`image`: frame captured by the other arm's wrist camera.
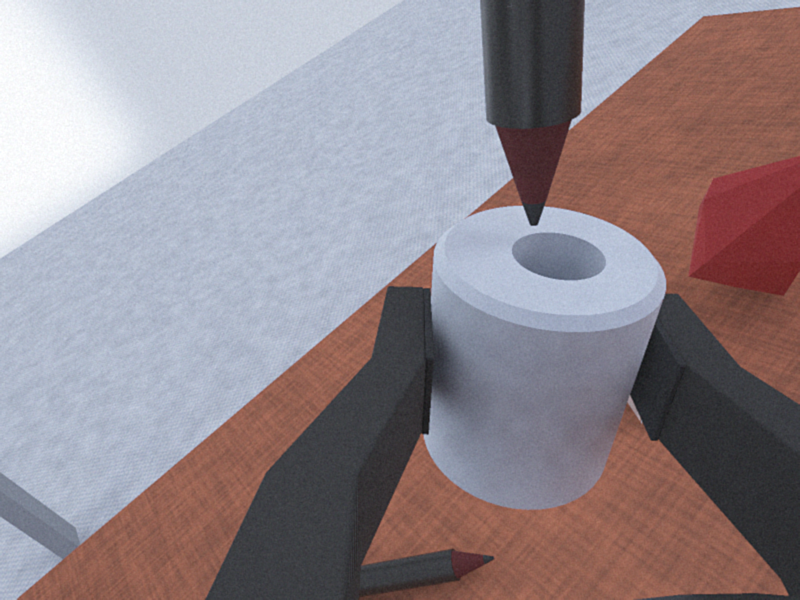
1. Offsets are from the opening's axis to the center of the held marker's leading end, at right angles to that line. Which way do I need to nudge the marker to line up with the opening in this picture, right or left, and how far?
Right, 5 mm

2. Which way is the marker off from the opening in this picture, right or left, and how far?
Left, 5 mm

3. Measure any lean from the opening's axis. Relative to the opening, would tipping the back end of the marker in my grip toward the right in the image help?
Yes

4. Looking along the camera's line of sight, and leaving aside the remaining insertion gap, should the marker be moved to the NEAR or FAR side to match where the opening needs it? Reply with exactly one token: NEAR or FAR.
NEAR
